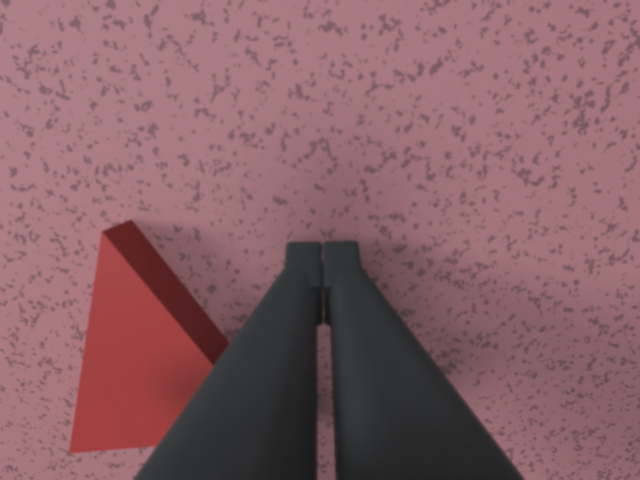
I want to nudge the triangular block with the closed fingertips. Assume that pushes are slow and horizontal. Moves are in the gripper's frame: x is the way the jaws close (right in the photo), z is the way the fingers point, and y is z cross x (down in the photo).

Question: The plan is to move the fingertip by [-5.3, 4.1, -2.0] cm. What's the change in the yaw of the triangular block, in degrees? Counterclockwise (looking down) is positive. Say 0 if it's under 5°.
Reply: -40

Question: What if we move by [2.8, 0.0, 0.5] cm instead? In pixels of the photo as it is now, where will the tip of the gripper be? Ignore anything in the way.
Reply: [408, 251]

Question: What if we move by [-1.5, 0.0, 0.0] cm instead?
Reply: [276, 263]
